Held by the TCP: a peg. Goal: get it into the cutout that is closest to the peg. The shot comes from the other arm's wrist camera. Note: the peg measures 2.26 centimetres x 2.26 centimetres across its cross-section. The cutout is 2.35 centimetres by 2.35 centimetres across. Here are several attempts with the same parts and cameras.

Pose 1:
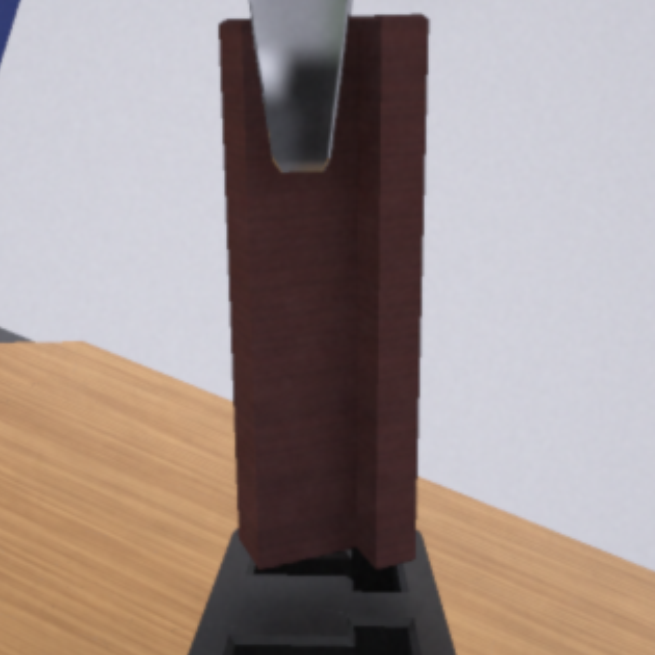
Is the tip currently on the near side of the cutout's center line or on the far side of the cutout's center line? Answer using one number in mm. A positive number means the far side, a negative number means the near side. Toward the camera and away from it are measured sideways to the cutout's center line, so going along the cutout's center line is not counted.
-6.4
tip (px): (316, 542)
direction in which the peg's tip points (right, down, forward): [0.02, 0.95, 0.30]

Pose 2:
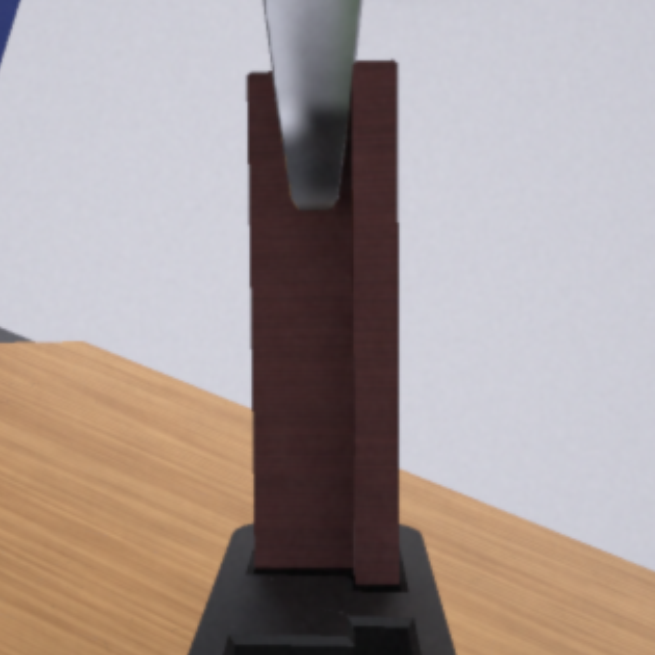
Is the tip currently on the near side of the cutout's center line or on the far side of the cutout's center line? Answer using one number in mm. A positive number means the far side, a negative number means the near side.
-0.1
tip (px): (325, 561)
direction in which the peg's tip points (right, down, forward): [0.01, 1.00, 0.09]

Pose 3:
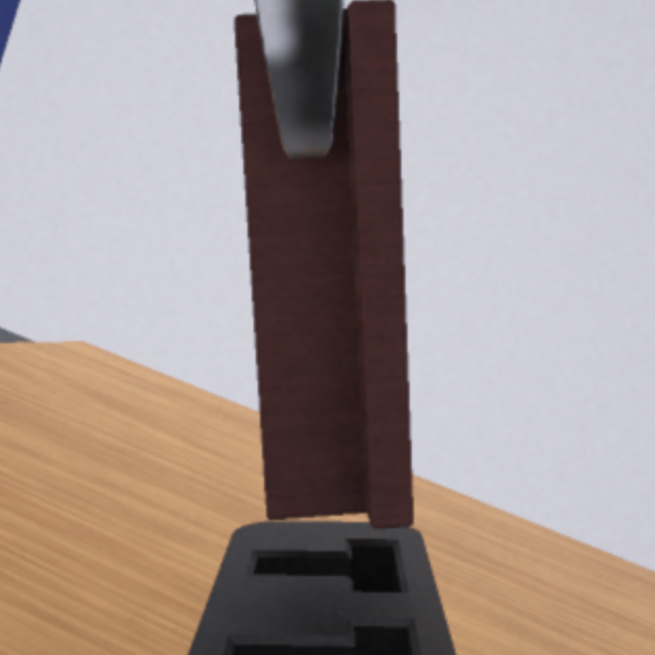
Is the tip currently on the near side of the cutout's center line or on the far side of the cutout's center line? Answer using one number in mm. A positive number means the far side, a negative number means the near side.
2.2
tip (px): (333, 506)
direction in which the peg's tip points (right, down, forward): [0.06, 0.98, 0.18]
